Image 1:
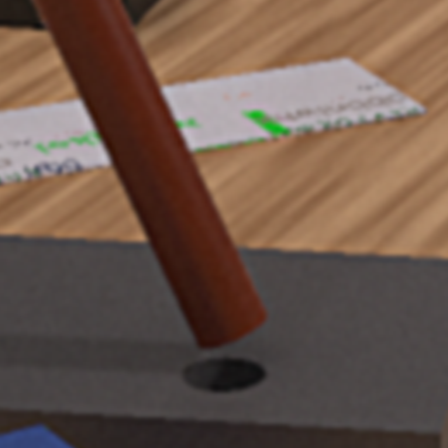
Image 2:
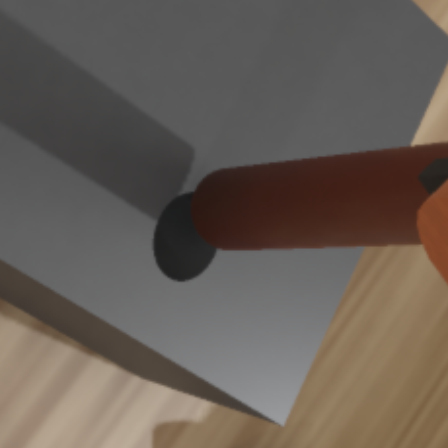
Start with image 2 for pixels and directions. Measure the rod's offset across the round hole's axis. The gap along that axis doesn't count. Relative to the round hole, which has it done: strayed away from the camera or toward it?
away
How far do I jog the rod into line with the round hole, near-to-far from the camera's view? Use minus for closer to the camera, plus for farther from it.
-1 mm
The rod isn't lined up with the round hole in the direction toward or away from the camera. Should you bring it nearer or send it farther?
Nearer
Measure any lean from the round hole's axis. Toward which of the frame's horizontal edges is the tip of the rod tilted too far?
Toward the bottom edge
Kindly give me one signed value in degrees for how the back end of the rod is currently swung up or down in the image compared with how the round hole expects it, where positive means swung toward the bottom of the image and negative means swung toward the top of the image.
-7°
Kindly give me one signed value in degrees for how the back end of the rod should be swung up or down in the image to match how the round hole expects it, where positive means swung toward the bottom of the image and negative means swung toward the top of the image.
+7°
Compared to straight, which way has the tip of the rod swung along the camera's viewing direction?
Away from the camera
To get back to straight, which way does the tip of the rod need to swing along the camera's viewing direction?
Toward the camera
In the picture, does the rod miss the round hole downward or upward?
It misses upward in the picture.
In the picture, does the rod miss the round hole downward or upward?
It misses upward in the picture.
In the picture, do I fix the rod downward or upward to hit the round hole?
Fix it downward in the picture.
